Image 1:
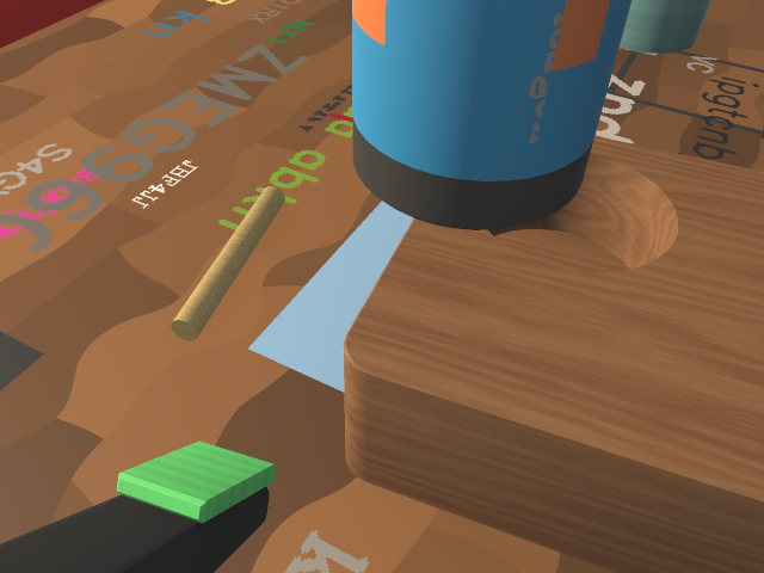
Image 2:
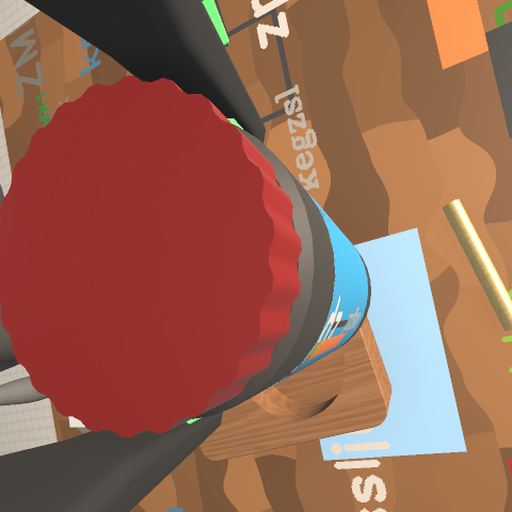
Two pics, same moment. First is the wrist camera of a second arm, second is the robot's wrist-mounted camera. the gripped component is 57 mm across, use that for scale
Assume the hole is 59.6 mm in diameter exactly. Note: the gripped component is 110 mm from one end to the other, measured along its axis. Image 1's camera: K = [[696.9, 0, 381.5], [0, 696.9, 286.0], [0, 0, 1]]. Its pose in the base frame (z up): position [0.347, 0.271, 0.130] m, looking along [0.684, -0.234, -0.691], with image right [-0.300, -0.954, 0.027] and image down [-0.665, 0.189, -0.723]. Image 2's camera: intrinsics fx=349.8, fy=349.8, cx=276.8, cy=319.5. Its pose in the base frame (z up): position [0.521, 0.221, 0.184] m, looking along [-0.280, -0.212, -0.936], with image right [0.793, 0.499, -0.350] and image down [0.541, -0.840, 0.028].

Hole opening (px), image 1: [573, 204]
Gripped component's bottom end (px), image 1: [466, 163]
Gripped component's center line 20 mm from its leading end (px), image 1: [475, 90]
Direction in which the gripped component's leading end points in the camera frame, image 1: [-0.03, 0.72, 0.69]
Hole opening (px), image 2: [289, 363]
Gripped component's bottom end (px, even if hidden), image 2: [305, 292]
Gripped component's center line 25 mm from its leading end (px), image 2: [287, 289]
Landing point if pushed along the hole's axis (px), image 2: [319, 294]
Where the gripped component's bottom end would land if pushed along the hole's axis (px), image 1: [456, 239]

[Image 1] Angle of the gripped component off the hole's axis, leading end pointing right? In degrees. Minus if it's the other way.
0

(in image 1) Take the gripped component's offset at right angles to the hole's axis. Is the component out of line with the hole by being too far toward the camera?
Yes

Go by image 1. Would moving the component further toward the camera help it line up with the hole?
No
